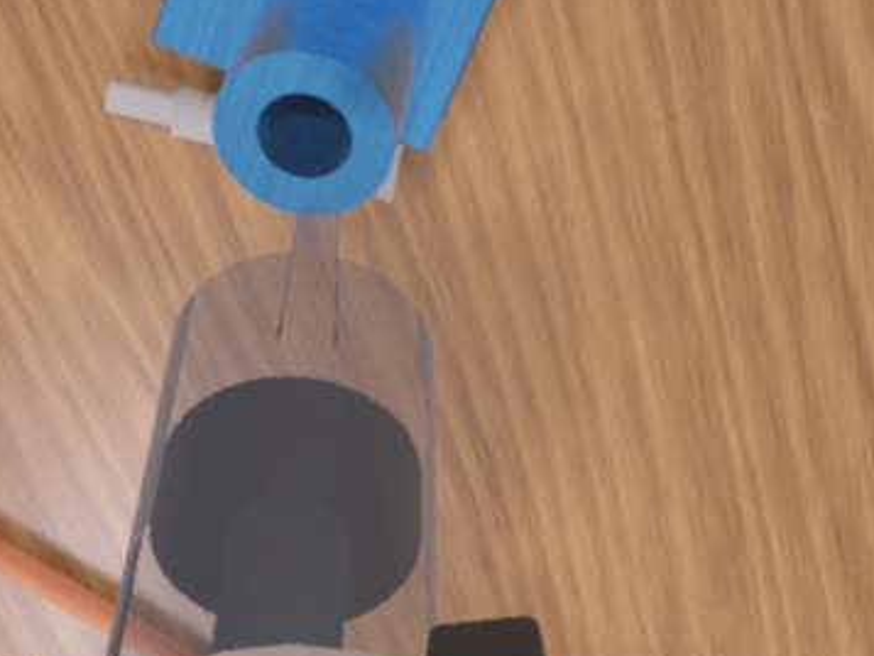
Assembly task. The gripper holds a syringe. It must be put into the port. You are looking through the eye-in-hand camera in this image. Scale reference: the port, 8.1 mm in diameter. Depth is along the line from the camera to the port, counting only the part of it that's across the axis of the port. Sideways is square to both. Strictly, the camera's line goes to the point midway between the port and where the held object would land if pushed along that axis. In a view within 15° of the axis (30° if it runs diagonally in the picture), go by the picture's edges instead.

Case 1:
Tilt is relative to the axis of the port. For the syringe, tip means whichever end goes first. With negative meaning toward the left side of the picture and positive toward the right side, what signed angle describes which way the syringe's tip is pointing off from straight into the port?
-5°
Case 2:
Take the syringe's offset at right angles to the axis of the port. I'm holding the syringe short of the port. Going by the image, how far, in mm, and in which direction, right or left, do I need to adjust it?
3 mm, left
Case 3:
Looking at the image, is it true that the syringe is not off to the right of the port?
No
